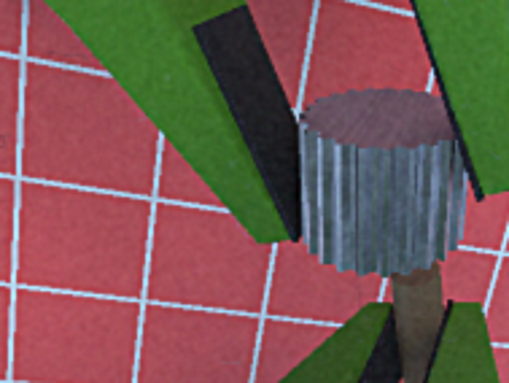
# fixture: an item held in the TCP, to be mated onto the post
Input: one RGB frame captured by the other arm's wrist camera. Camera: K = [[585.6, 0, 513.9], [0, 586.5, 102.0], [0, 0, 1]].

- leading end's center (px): (385, 228)
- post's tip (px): (415, 270)
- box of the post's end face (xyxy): [389, 255, 440, 286]
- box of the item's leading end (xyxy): [309, 193, 458, 273]
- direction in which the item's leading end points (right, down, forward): [-0.10, 0.94, 0.34]
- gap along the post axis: 9.8 mm
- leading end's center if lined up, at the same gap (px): (408, 215)
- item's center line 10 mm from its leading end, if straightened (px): (377, 165)
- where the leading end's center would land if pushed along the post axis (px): (392, 285)

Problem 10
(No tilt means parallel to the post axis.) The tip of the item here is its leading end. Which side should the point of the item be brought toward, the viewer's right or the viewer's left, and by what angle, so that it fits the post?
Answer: The viewer's right, 7.4°

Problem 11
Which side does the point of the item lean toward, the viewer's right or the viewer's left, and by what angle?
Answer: The viewer's left, 7.4°

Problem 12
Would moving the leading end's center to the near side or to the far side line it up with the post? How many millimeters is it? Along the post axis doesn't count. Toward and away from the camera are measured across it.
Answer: 2.8 mm to the far side

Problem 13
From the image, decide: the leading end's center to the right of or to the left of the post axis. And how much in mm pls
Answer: 3.5 mm left

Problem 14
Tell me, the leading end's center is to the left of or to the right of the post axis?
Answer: left
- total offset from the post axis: 4.5 mm
